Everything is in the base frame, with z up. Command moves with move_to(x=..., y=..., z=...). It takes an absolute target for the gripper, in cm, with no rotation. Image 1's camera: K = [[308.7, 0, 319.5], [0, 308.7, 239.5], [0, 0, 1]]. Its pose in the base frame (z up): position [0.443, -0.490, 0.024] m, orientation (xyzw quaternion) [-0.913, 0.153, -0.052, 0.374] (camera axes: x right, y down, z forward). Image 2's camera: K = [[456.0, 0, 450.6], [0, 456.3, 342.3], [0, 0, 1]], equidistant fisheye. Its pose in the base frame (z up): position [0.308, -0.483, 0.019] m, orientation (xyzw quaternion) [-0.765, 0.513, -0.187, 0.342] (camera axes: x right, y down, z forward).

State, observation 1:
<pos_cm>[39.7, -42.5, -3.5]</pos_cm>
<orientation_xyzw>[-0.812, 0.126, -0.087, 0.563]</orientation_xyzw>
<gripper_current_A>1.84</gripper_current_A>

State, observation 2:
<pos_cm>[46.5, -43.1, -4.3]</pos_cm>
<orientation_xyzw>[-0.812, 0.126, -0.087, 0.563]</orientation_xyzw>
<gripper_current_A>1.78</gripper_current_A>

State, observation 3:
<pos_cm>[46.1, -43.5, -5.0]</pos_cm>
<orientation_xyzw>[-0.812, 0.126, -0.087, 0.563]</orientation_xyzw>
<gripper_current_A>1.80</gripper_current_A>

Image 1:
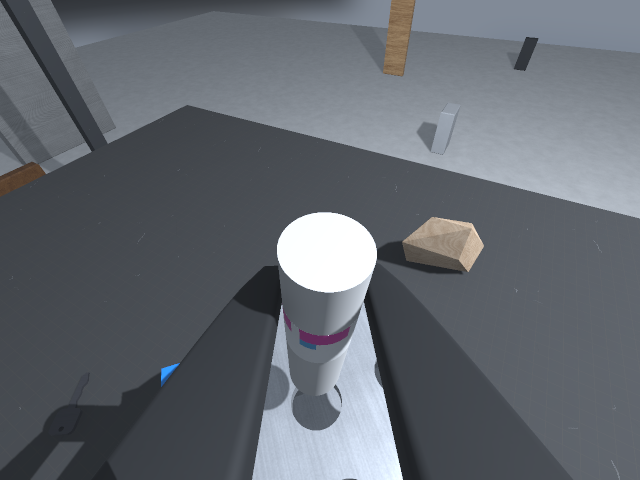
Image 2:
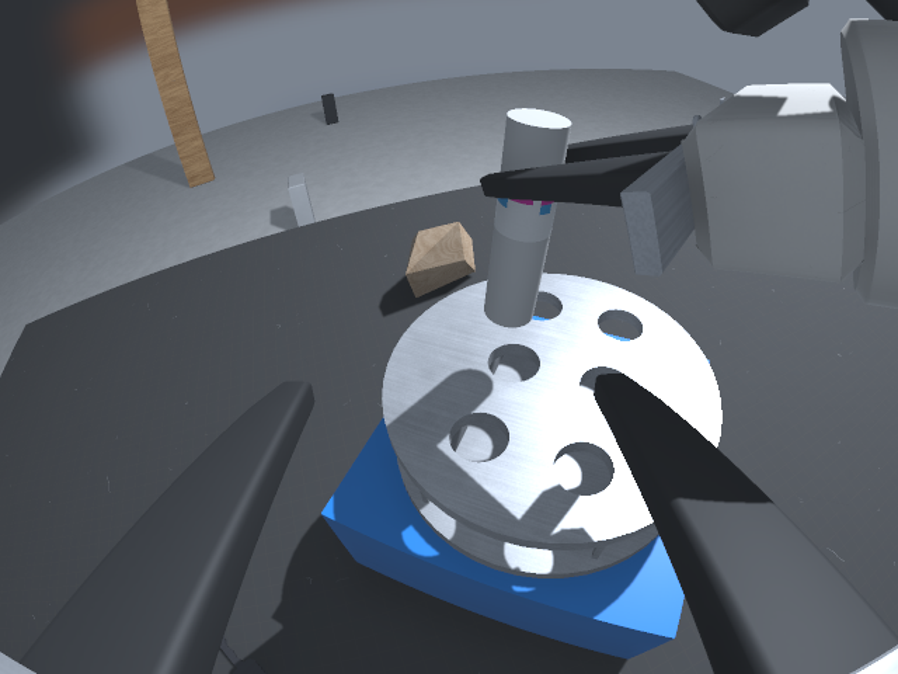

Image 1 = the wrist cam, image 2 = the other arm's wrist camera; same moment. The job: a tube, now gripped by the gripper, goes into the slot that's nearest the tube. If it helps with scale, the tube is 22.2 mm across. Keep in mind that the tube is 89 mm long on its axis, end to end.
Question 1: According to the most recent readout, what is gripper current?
1.80 A

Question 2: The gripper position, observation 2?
[46.5, -43.1, -4.3]

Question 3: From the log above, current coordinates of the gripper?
[46.1, -43.5, -5.0]

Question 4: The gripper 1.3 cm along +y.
move_to(x=46.1, y=-42.2, z=-5.0)

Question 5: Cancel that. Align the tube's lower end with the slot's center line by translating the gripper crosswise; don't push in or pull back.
move_to(x=46.0, y=-43.9, z=-5.0)
